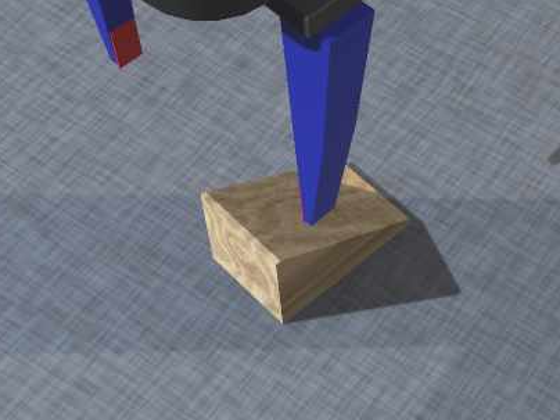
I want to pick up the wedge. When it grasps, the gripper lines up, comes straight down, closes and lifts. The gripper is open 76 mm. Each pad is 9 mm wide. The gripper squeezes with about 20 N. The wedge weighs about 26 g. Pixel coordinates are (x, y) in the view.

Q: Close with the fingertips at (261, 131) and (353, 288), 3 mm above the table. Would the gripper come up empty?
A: No.
